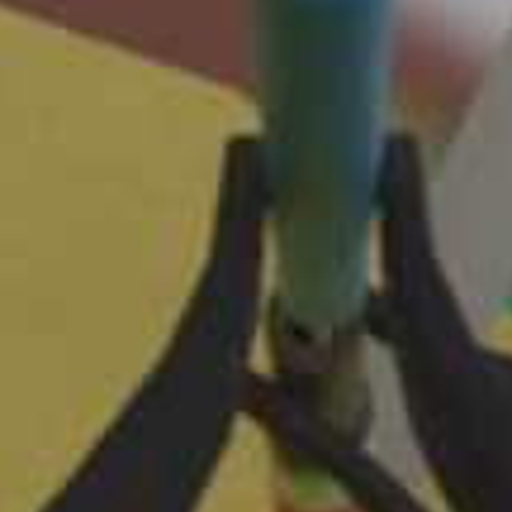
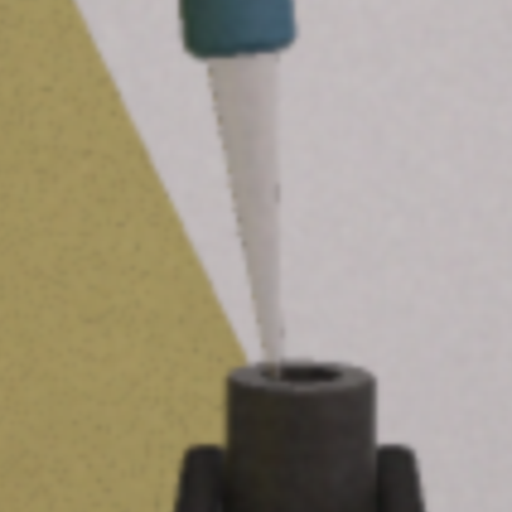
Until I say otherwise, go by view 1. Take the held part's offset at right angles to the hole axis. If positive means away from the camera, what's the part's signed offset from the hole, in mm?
-3.2 mm
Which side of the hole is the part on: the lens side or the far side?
the lens side
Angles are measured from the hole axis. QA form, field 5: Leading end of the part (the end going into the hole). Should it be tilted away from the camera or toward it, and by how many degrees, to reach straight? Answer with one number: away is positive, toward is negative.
-8.0°
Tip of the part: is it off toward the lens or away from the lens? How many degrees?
Away from the lens, 8.0°
